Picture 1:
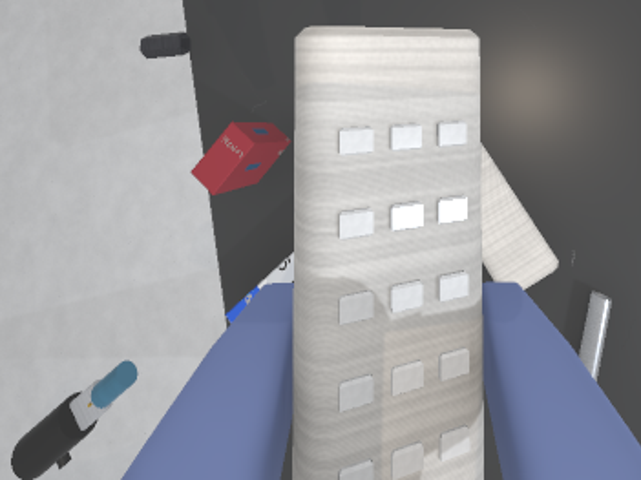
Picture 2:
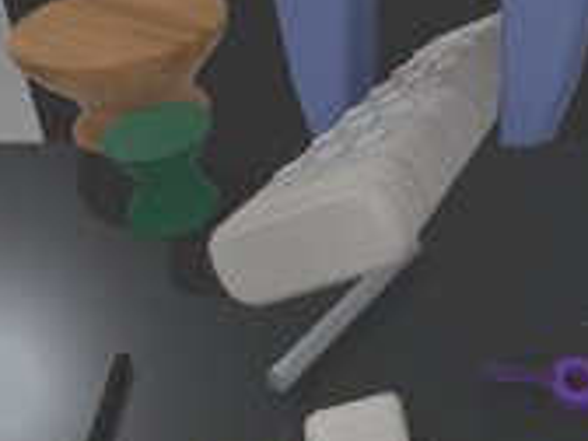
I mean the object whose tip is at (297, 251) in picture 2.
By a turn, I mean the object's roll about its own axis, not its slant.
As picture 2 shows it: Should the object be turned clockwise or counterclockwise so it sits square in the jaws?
Clockwise
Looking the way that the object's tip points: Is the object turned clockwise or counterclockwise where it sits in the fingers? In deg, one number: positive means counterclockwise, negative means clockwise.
-20
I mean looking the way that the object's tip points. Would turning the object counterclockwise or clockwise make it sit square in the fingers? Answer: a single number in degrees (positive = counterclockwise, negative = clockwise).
20
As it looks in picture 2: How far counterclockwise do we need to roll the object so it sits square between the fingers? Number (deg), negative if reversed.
-20
